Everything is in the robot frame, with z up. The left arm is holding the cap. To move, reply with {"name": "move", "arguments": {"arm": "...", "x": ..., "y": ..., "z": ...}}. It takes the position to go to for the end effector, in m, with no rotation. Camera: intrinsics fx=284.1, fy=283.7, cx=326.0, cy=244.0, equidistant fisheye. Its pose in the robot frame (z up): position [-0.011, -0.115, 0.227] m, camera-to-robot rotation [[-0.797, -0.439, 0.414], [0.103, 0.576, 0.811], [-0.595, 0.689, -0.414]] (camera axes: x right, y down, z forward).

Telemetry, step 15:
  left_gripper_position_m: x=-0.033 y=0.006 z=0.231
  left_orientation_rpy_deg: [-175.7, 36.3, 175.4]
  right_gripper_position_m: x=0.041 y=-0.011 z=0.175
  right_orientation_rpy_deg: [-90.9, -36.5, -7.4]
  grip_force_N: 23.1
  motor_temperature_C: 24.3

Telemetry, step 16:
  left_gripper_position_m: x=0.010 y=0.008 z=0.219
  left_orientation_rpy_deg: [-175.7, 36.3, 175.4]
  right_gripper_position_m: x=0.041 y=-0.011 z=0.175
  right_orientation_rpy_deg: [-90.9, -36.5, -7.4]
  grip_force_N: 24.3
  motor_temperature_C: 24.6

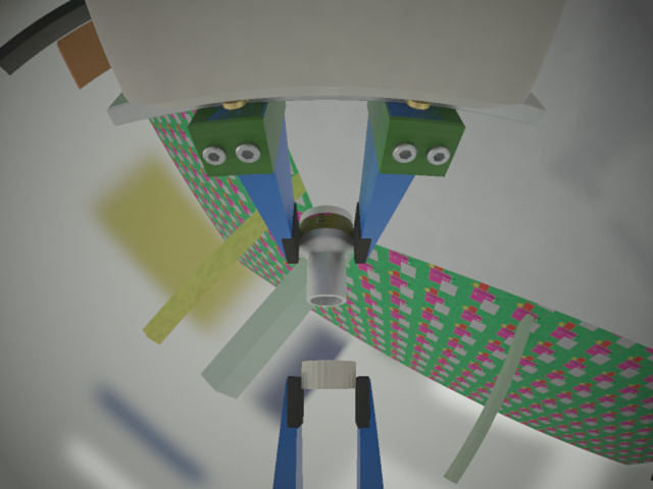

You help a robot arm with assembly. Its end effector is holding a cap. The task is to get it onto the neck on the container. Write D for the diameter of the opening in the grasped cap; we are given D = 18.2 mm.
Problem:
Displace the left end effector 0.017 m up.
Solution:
{"name": "move", "arguments": {"arm": "left", "x": 0.010, "y": 0.008, "z": 0.236}}
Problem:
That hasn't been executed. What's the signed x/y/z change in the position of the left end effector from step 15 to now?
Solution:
x=0.043 y=0.002 z=-0.012
